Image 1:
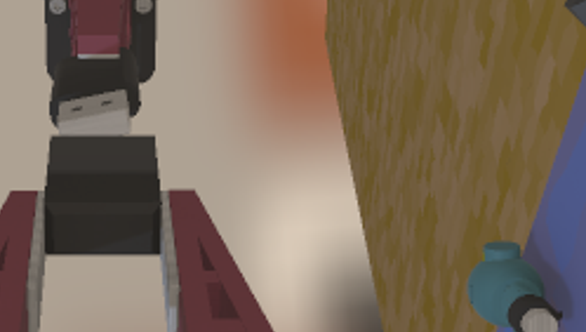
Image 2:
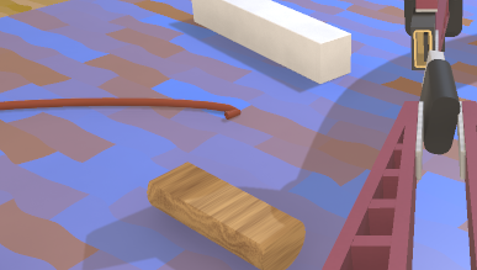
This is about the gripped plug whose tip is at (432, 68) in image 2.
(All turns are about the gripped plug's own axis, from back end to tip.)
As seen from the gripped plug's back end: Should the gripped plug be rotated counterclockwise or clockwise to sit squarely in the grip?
counterclockwise
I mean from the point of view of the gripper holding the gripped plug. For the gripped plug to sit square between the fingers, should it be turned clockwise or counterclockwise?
counterclockwise
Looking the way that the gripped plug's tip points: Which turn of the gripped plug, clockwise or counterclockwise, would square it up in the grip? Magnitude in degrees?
11.9° counterclockwise
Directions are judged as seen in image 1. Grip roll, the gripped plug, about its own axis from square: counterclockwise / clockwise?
counterclockwise
